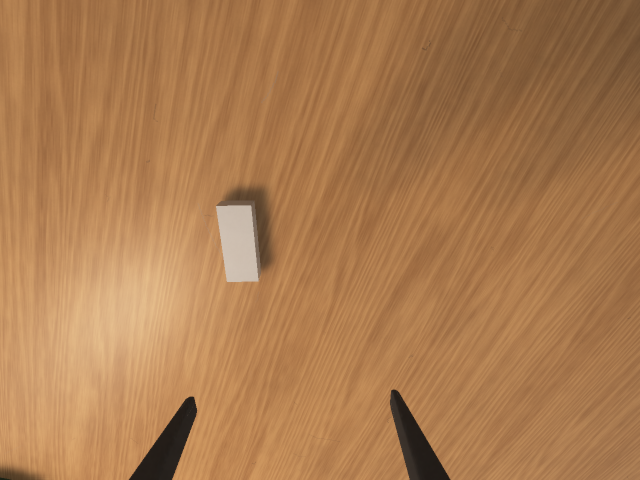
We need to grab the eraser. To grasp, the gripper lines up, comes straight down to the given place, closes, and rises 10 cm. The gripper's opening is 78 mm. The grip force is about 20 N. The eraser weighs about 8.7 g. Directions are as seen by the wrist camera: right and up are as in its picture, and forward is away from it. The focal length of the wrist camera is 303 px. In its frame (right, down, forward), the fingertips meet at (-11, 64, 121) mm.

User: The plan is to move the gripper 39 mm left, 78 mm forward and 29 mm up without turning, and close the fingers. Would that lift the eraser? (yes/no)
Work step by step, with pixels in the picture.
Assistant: Open fingertips: (185, 295) and (303, 291)
Their height above the table: 7 mm
Way in: clear.
Between the pads: nothing. They close 6 mm to the side of it.
Answer: no

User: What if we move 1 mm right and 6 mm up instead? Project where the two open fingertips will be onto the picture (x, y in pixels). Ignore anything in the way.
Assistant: (198, 388) and (393, 381)

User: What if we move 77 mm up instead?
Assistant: (195, 210) and (390, 206)

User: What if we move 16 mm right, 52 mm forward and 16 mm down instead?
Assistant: (260, 383) and (397, 379)

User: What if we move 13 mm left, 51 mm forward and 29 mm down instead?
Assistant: (209, 406) and (346, 401)

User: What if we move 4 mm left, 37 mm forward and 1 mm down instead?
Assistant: (216, 366) and (365, 361)

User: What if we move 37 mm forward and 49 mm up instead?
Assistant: (224, 270) and (374, 266)

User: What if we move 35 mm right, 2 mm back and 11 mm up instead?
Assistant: (282, 379) and (480, 372)
